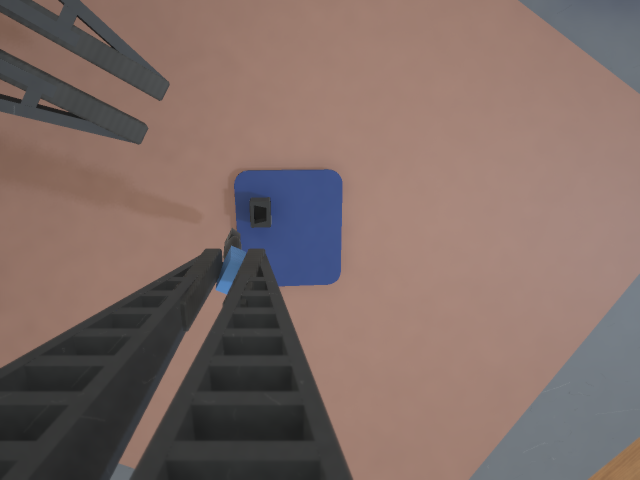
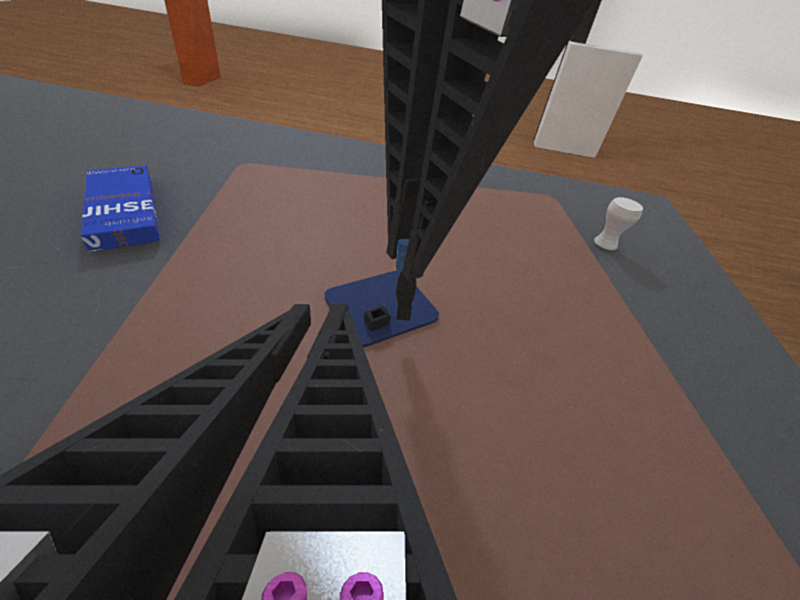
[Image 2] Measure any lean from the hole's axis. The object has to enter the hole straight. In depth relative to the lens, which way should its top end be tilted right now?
Toward the lens
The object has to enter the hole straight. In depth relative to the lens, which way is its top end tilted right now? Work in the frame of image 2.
Away from the lens
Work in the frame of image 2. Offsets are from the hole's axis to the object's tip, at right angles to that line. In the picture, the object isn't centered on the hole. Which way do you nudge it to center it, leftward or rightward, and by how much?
Leftward, 14 mm
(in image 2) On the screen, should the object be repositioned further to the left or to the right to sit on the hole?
It should be repositioned further to the left.
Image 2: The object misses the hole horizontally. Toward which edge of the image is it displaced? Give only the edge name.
right
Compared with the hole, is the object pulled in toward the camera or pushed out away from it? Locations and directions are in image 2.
Pulled in
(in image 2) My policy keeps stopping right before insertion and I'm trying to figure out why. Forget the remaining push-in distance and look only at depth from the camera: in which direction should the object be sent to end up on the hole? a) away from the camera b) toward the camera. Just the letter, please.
a
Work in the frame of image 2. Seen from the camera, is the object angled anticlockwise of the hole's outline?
No
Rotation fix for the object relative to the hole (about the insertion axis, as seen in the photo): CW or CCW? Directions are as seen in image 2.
CCW
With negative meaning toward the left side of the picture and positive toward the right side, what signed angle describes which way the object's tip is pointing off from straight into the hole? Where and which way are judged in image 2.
+3°
